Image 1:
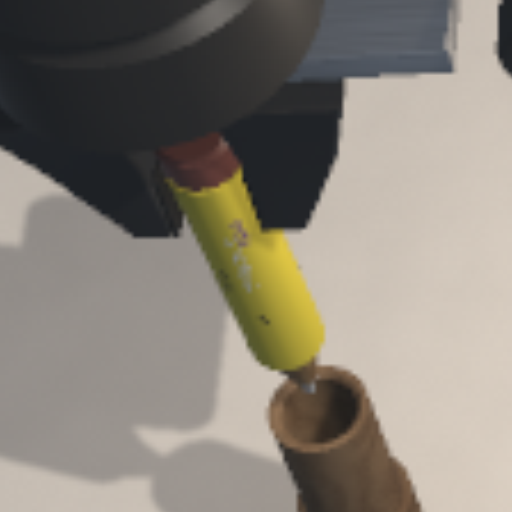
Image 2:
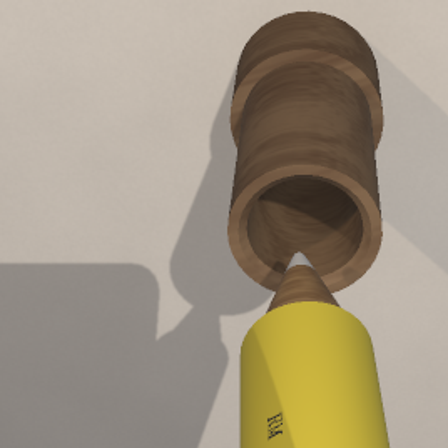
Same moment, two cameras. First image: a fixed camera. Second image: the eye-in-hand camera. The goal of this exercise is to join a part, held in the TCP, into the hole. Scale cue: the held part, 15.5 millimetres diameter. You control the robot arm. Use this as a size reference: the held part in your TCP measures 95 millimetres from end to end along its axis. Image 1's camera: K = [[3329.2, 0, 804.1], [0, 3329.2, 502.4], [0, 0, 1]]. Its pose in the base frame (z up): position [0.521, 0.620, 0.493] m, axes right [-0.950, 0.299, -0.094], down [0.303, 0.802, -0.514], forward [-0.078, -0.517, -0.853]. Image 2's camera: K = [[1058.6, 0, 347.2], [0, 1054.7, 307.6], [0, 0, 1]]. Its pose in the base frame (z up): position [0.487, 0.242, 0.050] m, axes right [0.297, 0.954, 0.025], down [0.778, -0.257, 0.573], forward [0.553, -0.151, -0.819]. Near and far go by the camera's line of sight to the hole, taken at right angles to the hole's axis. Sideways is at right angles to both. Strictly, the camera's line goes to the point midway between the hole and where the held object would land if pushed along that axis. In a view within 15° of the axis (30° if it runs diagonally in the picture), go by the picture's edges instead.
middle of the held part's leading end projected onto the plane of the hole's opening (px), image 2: [299, 235]
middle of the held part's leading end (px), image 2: [299, 257]
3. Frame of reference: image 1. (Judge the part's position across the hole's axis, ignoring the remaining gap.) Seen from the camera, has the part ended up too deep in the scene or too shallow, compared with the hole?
Too deep
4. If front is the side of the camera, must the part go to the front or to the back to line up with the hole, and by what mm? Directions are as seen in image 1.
To the front, 1 mm.
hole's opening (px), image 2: [305, 233]
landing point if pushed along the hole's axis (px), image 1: [317, 405]
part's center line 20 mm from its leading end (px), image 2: [306, 348]
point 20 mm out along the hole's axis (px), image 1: [296, 355]
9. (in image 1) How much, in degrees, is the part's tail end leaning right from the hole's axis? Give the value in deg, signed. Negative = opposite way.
-1
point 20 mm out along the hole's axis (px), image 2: [303, 318]
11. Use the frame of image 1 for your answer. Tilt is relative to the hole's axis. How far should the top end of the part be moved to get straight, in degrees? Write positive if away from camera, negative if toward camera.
+3°
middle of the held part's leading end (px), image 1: [311, 390]
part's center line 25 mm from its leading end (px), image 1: [282, 328]
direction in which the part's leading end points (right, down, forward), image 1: [0.10, 0.46, 0.88]
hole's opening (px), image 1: [318, 408]
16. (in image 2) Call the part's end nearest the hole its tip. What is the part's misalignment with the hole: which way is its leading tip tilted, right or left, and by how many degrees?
Left, 3 degrees
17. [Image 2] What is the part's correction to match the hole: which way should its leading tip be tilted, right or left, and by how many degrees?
Right, 3 degrees
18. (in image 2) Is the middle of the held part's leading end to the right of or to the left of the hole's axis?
left
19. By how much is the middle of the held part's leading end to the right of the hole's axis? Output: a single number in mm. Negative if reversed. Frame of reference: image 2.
-1
